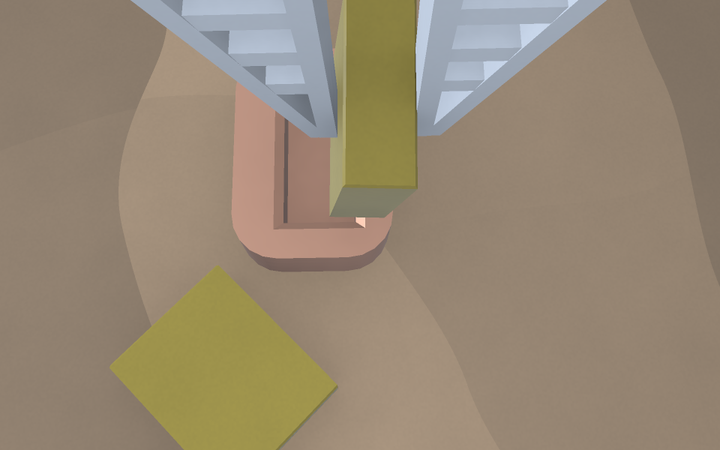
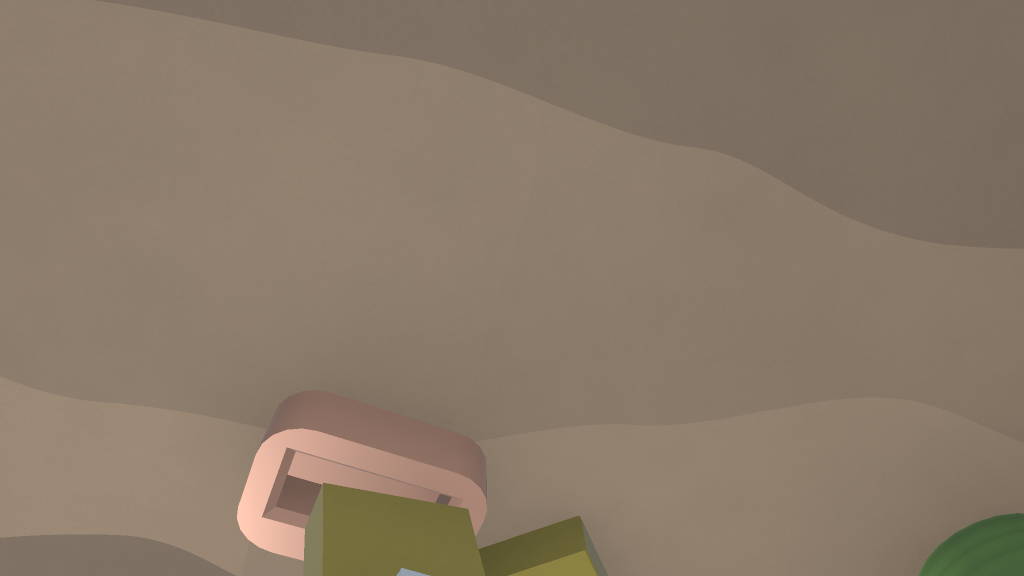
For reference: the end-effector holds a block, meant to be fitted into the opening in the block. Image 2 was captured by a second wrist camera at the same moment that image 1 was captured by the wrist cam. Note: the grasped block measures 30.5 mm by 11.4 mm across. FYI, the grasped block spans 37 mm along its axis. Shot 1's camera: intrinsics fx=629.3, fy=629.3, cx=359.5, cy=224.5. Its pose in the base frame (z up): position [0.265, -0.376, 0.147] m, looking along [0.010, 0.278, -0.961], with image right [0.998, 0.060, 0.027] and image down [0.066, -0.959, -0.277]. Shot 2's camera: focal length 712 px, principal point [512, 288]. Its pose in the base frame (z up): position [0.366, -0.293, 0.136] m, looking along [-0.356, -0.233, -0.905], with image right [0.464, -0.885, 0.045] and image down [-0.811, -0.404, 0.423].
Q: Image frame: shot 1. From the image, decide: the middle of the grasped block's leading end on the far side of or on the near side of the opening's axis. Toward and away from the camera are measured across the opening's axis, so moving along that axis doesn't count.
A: Near side

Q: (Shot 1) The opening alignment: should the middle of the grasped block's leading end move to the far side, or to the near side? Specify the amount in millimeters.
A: 4.2 mm to the far side

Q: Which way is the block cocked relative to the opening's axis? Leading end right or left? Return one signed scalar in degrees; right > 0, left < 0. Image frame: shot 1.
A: -4.0

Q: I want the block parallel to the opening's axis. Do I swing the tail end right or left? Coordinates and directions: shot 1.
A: Left

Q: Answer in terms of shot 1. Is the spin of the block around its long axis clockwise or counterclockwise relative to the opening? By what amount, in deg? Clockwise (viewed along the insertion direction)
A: 1.0 deg clockwise

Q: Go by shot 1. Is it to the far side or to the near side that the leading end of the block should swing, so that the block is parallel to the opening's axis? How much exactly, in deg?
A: 9.9 deg to the near side
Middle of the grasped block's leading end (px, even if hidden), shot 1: [357, 145]
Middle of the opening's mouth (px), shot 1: [318, 145]
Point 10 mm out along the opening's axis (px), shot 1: [317, 126]
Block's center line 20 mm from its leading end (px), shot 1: [367, 119]
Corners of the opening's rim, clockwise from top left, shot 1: [284, 76], [352, 76], [356, 219], [282, 220]
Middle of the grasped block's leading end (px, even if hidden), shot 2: [388, 516]
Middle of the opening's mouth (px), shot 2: [362, 508]
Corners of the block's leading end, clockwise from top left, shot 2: [324, 483], [465, 508], [446, 547], [307, 525]
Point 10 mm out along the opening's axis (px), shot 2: [355, 542]
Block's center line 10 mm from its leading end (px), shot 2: [392, 553]
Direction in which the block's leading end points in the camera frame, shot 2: [-0.23, -0.41, 0.88]
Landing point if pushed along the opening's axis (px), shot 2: [393, 485]
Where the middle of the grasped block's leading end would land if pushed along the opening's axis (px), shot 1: [356, 162]

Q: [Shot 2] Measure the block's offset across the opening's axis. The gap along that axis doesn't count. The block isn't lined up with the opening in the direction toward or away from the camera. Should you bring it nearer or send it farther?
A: Farther
